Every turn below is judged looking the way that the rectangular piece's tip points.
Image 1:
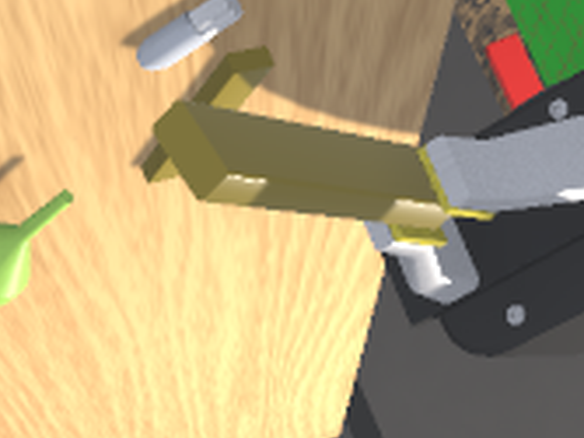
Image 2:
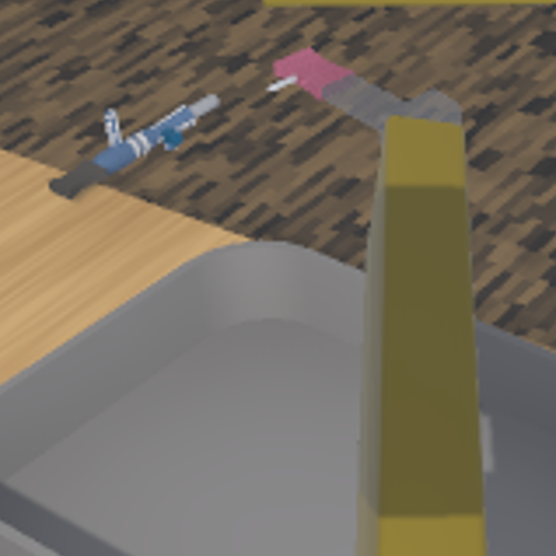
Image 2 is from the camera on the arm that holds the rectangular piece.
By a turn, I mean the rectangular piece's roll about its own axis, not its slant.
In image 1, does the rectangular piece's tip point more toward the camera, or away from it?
toward
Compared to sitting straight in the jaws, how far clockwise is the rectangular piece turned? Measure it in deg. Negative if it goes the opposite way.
12
